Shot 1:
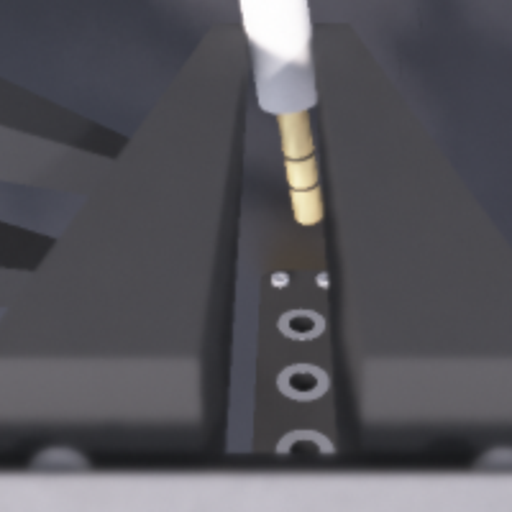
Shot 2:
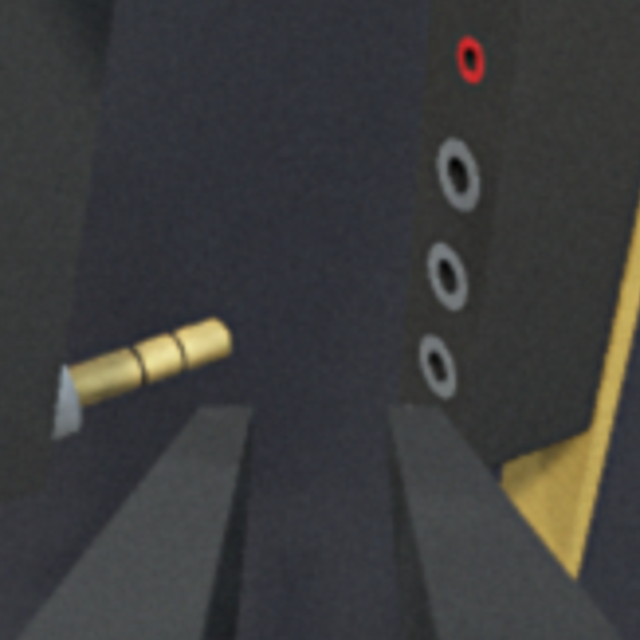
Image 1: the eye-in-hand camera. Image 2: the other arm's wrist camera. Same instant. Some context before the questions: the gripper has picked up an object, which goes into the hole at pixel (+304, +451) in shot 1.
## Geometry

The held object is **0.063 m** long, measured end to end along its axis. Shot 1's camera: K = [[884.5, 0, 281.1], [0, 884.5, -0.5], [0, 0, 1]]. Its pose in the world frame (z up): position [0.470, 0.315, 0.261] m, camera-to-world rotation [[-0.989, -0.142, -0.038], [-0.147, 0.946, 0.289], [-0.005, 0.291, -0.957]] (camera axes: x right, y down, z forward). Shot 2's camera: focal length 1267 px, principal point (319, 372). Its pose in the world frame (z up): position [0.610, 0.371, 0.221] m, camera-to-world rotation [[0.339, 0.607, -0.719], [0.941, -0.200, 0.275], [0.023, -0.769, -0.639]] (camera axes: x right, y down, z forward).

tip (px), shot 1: (309, 218)
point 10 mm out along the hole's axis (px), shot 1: (305, 412)
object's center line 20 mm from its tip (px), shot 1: (296, 139)
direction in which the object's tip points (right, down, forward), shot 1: [0.15, 0.92, 0.37]
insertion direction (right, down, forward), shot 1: [0.00, 0.96, 0.29]
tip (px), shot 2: (223, 336)
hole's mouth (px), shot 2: (458, 175)
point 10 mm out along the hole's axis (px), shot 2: (407, 189)
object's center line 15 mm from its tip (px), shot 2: (144, 363)
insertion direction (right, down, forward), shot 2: [0.88, -0.29, 0.38]
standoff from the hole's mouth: 43.7 mm
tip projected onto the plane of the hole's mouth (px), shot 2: (444, 269)
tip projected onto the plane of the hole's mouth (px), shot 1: (308, 384)
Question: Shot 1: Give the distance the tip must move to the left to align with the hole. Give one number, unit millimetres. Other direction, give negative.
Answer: +0.5
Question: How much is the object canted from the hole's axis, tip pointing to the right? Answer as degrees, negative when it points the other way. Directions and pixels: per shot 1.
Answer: +8
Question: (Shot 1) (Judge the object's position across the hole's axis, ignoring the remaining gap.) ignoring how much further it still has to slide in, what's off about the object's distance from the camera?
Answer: it's too far
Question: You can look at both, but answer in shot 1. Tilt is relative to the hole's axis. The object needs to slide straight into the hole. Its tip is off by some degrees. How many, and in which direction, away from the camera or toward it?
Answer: 5 degrees, away from the camera.
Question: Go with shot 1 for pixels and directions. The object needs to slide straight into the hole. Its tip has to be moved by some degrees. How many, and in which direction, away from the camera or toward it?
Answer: 5 degrees, toward the camera.
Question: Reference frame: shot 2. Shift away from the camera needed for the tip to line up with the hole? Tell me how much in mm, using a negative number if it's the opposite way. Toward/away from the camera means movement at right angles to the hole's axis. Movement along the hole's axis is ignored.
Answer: -13.4
